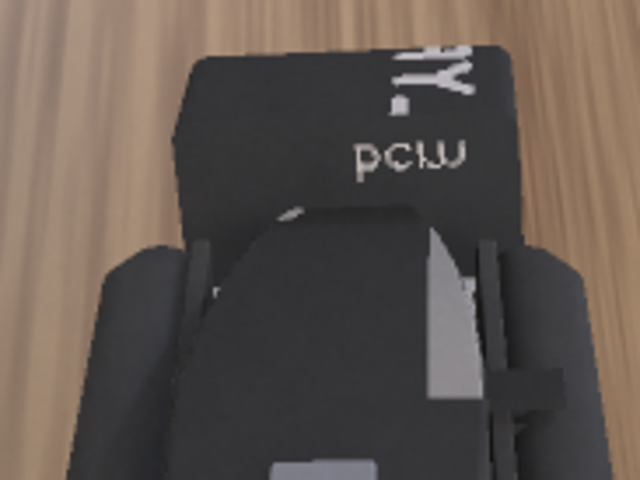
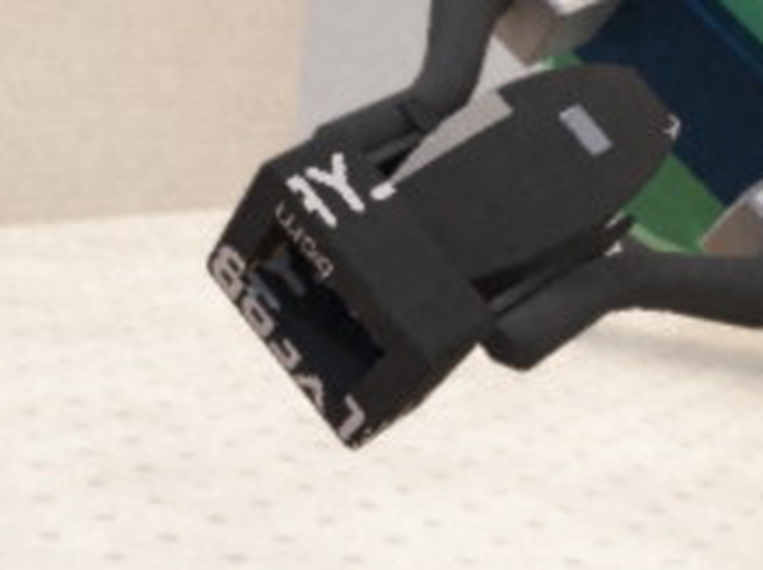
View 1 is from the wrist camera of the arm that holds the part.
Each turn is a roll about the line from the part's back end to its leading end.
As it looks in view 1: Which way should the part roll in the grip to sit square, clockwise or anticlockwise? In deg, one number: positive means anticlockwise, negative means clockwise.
-4

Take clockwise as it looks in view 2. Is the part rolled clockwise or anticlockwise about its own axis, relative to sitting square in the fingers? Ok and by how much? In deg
4 degrees clockwise

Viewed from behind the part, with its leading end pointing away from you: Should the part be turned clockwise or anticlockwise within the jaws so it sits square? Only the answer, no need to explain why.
clockwise
